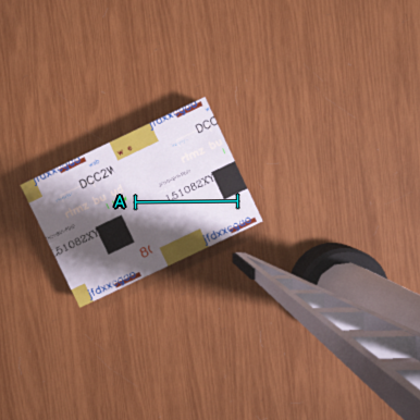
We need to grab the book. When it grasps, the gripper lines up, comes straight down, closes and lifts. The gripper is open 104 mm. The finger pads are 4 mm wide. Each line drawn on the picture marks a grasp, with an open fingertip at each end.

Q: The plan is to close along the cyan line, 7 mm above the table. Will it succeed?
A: No.
